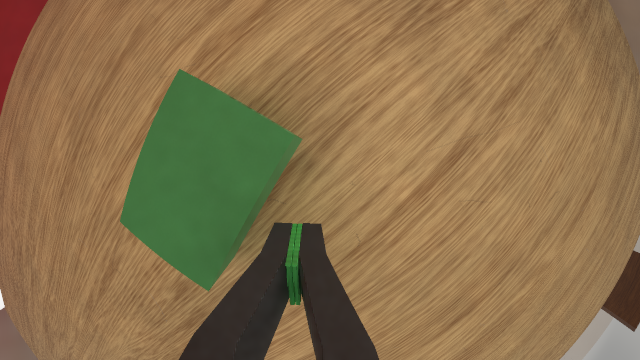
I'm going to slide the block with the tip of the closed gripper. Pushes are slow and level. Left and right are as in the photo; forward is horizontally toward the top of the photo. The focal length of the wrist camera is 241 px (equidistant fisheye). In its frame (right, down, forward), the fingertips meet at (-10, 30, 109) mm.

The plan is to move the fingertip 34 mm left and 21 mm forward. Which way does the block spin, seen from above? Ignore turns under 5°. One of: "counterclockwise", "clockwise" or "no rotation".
no rotation

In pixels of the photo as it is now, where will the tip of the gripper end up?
(225, 199)

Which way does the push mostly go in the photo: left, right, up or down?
left
